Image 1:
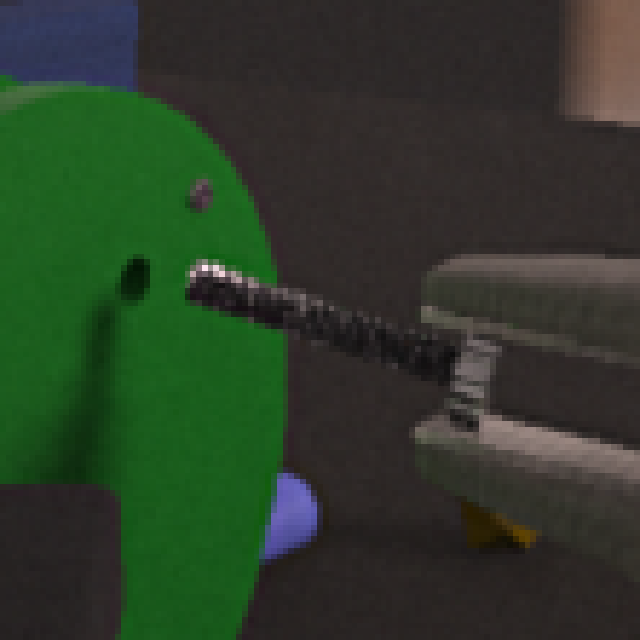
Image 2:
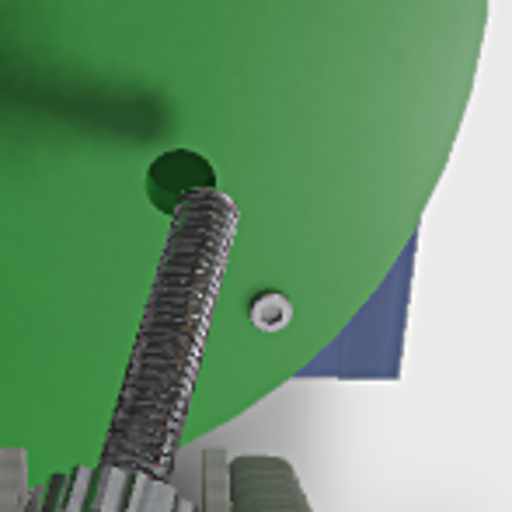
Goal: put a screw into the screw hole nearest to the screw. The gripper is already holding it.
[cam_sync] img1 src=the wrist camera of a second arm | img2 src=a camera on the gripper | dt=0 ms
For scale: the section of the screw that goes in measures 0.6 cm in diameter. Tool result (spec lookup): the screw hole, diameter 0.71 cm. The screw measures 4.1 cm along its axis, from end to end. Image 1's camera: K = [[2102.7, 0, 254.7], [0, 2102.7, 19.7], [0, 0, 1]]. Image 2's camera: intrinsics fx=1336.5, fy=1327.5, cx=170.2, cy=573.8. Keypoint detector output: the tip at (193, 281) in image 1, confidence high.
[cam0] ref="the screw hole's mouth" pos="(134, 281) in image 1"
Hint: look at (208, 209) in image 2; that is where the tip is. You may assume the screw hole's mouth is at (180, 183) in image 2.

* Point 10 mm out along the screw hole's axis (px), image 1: (195, 294)
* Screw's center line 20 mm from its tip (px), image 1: (336, 328)
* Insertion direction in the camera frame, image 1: [-0.83, -0.11, 0.55]
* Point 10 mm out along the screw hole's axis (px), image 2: (181, 226)
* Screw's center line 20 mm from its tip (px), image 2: (164, 365)
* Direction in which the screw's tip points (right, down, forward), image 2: [0.20, -0.81, 0.55]
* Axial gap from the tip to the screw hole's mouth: 11 mm
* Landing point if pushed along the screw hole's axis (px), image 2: (205, 163)
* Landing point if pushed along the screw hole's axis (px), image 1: (125, 267)
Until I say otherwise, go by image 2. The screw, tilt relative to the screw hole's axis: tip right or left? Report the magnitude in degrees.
12 degrees right
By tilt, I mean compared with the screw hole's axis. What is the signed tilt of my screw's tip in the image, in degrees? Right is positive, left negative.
12°
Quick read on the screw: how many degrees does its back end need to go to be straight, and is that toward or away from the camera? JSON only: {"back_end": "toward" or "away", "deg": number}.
{"back_end": "toward", "deg": 16}
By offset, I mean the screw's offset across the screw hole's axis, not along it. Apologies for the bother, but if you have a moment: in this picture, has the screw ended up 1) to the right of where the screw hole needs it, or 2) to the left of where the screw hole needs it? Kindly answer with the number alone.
1
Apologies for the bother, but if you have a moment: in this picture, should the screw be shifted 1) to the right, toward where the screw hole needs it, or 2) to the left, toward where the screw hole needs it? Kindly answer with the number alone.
2
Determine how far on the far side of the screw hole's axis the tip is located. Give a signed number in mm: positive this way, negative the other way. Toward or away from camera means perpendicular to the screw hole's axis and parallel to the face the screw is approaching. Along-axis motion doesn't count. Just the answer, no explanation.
-2
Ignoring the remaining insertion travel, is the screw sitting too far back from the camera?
No.
